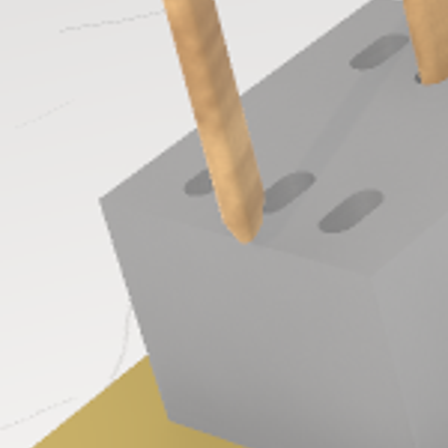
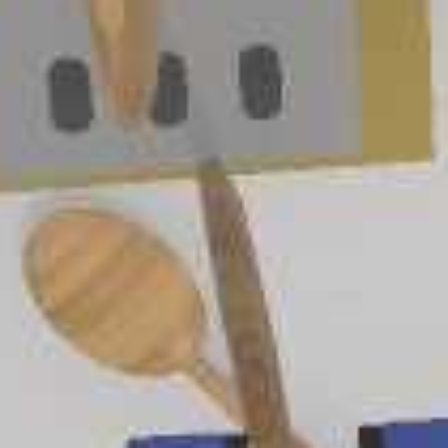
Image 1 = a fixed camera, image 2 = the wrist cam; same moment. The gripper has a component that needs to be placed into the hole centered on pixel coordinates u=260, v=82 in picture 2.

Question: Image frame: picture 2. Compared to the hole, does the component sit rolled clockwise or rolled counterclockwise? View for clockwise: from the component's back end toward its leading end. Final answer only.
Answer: Counterclockwise
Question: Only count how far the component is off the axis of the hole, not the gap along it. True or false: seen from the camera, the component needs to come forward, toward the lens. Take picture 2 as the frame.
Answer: True
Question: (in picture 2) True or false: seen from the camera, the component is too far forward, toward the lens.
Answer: False
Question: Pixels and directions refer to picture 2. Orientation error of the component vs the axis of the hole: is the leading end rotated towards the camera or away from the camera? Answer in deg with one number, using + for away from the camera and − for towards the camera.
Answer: -1.3
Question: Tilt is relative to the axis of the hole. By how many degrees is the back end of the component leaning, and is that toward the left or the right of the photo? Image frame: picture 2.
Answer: 2.8°, toward the right.
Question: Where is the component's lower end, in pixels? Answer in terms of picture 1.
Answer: (250, 230)
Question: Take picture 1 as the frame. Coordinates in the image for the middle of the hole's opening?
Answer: (351, 211)
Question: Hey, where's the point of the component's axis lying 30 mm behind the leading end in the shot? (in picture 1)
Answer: (196, 30)
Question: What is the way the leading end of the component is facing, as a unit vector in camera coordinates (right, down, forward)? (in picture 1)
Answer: [0.11, 0.85, 0.52]
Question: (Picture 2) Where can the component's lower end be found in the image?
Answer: (217, 177)
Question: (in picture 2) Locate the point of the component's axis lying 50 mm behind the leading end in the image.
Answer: (252, 350)
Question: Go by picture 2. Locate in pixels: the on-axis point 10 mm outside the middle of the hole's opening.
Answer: (263, 104)
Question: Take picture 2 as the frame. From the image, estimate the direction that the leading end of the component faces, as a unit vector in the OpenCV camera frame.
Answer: [-0.16, -0.28, 0.95]
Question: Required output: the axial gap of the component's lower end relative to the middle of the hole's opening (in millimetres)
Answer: 2.8 mm
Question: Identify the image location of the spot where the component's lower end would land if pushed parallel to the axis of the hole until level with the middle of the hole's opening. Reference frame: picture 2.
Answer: (217, 170)
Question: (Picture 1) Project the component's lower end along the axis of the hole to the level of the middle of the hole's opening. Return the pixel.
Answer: (255, 249)
